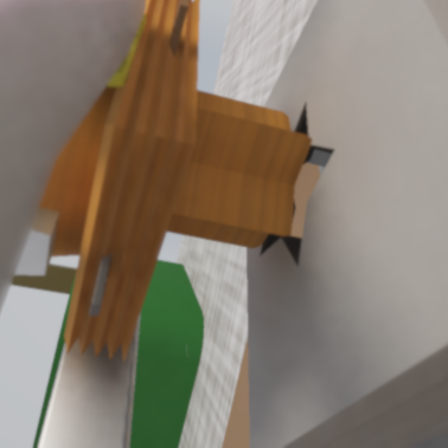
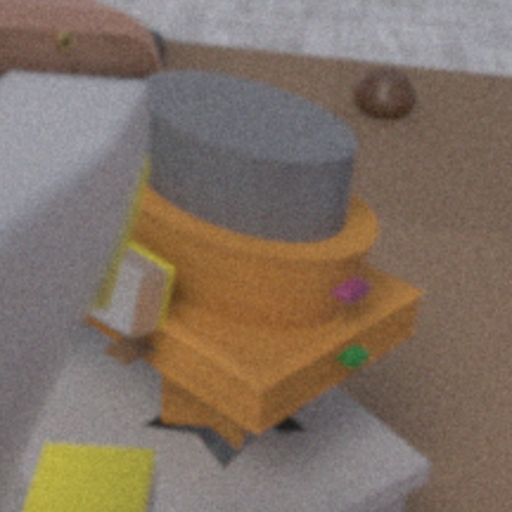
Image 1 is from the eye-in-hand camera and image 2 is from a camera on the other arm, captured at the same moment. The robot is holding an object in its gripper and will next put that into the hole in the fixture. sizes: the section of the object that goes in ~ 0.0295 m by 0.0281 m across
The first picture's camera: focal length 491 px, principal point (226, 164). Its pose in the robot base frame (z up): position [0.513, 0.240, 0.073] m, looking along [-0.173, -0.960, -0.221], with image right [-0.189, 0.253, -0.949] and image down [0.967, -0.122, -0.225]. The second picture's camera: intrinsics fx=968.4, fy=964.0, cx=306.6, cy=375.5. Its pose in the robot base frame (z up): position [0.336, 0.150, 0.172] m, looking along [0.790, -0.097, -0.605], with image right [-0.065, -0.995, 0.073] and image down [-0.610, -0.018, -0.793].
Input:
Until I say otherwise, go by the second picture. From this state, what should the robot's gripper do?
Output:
Twist the object 11° clockwise, as seen from its rear end. Then push it straight in.
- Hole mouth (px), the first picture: (290, 187)
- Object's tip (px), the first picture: (281, 182)
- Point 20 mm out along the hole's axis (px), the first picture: (194, 165)
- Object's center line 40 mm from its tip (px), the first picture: (79, 137)
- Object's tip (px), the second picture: (227, 405)
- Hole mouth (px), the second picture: (227, 410)
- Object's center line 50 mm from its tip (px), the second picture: (239, 195)
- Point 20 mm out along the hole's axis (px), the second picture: (229, 335)
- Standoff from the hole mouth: 2 mm
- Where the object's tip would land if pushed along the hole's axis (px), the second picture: (227, 412)
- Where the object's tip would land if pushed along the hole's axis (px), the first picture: (290, 185)

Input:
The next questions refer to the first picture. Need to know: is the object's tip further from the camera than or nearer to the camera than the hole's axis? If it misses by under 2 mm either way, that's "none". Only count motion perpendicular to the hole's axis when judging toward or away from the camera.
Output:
none
